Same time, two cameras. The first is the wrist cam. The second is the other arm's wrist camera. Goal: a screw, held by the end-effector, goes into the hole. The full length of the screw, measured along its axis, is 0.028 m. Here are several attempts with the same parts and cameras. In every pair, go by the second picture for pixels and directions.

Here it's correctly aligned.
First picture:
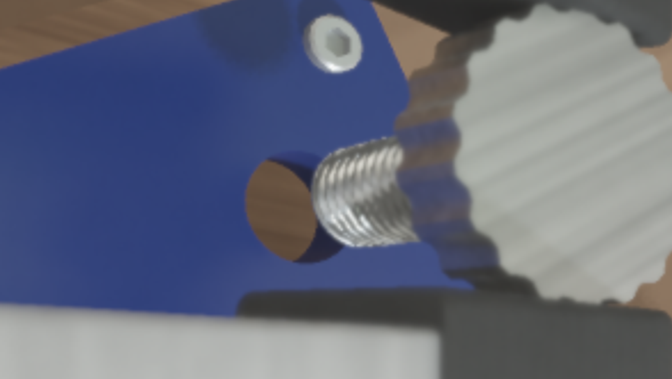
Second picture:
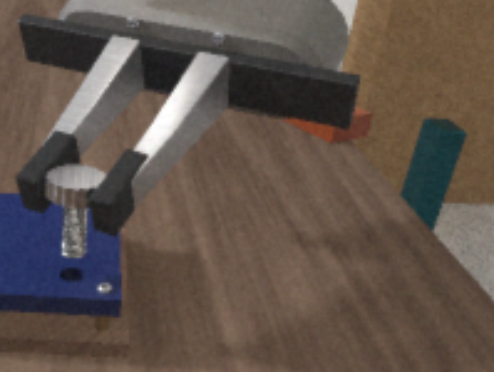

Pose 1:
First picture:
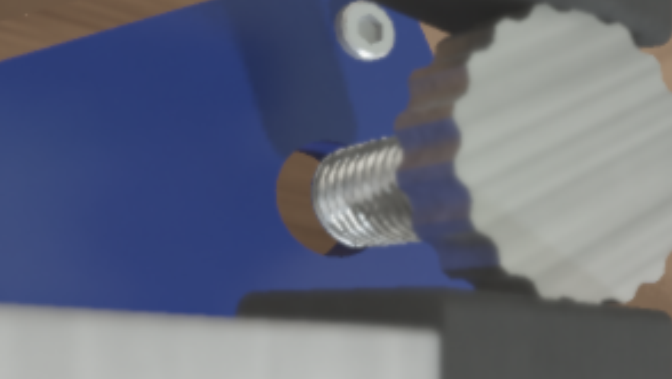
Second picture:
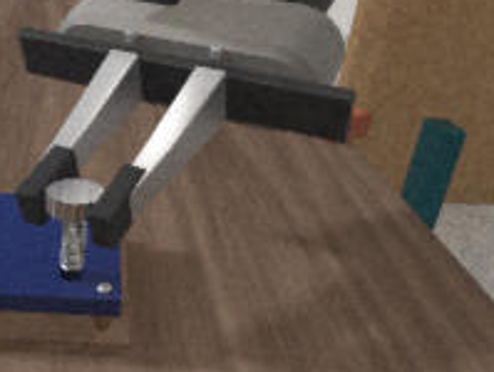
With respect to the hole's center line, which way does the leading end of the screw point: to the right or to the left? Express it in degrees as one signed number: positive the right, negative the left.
0
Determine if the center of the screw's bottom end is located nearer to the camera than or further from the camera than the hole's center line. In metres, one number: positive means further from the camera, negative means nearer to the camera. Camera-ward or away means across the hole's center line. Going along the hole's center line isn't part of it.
0.0001
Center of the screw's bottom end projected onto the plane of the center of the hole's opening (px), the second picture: [72, 274]
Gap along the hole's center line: 0.0036 m

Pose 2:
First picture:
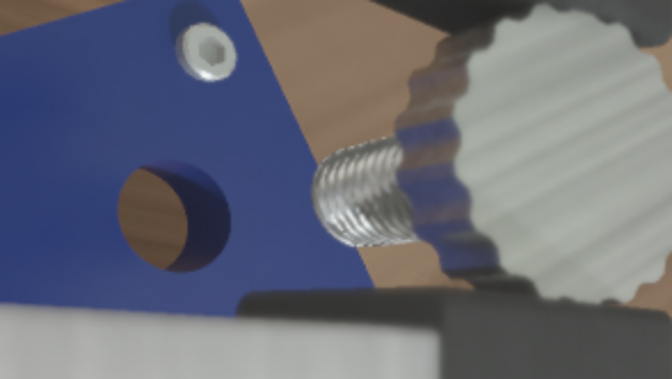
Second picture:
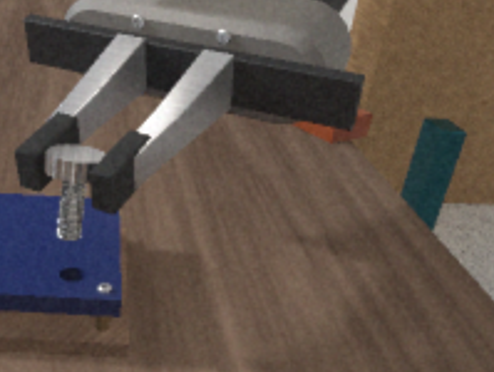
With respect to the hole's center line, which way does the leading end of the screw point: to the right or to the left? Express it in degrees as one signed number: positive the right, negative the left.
-3
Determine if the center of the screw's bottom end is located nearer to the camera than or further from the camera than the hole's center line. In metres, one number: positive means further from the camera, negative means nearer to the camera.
-0.0043
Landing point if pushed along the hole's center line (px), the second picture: [67, 281]
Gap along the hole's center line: 0.0171 m
